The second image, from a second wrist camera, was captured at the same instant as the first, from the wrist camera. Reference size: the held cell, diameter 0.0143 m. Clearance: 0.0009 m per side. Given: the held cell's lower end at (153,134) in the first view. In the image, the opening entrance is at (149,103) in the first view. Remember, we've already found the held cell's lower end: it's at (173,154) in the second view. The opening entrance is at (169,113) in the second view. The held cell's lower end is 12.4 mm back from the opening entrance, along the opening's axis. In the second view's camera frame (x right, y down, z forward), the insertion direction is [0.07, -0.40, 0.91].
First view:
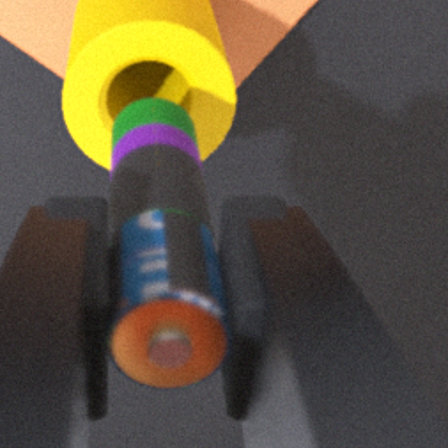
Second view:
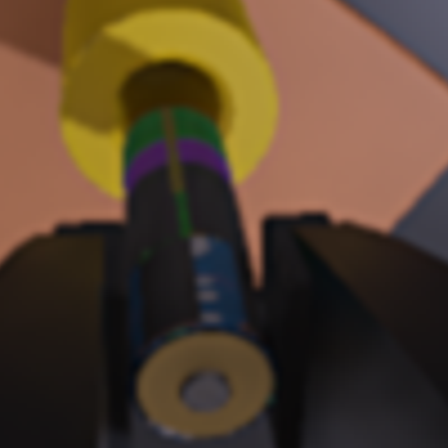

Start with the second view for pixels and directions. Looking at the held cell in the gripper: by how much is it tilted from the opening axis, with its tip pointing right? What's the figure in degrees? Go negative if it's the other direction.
0
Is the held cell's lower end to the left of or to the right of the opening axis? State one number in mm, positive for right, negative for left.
-0.3
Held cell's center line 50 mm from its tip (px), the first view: (169,345)
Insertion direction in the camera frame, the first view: [0.00, -0.43, 0.90]
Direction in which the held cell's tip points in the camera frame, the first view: [0.00, -0.43, 0.90]
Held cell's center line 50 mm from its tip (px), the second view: (205,386)
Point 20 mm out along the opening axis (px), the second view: (178,178)
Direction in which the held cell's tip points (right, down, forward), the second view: [0.07, -0.40, 0.91]
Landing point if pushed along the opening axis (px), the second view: (167,115)
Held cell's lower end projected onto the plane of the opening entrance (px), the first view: (150,102)
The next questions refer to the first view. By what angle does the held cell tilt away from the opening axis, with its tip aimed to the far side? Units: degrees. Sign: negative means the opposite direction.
0
